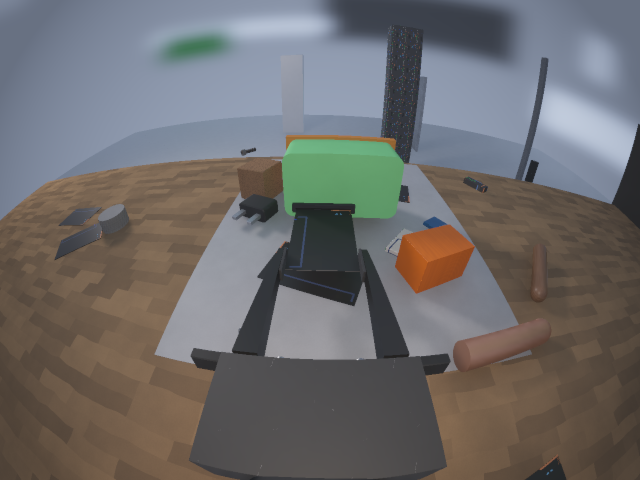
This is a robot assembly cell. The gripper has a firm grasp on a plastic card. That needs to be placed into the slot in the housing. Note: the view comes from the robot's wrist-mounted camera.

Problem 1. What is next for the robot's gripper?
It's lined up and straight, so push it straight in.
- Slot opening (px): (323, 209)
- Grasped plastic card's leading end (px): (323, 210)
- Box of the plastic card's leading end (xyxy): [297, 209, 349, 211]
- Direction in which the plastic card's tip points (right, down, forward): [0.02, -0.60, 0.80]
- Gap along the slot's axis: 1.7 mm
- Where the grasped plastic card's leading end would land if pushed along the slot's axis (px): (323, 209)
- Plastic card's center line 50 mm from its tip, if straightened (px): (323, 241)
